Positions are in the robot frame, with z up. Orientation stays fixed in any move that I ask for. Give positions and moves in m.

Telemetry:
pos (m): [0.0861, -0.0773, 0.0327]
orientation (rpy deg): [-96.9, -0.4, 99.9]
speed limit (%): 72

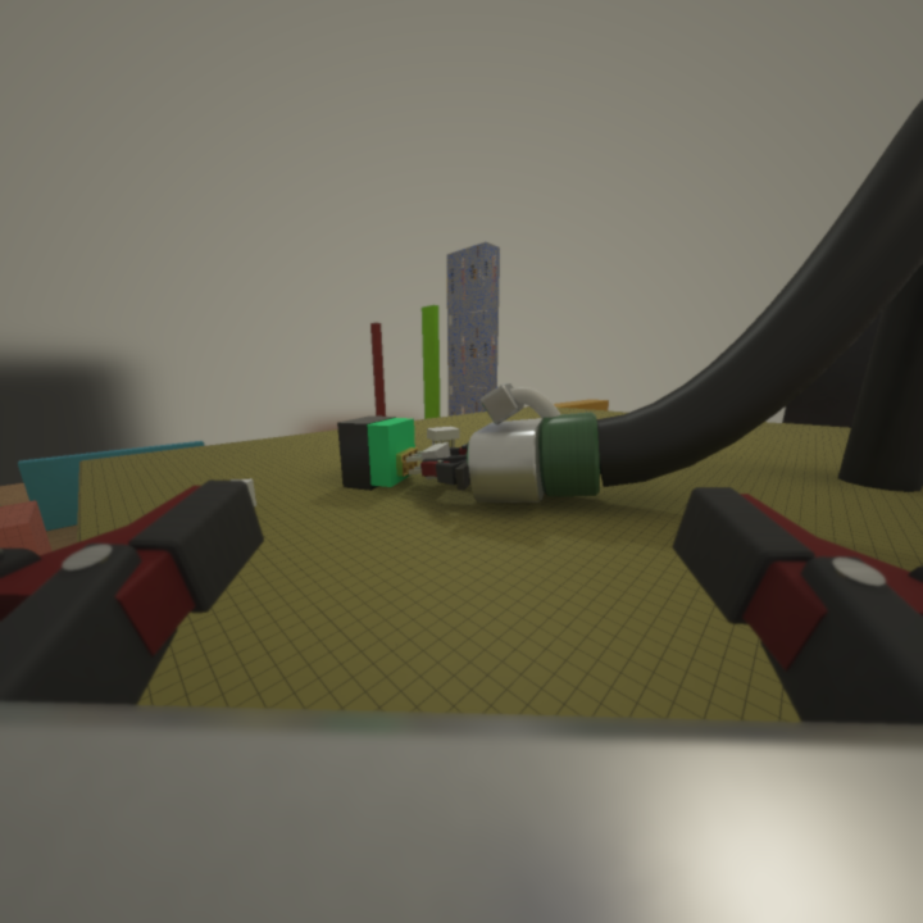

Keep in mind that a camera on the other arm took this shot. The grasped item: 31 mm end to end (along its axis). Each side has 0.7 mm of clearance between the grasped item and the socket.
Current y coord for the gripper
-0.0773 m
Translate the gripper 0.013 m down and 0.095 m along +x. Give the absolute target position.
[0.1811, -0.0773, 0.0197]
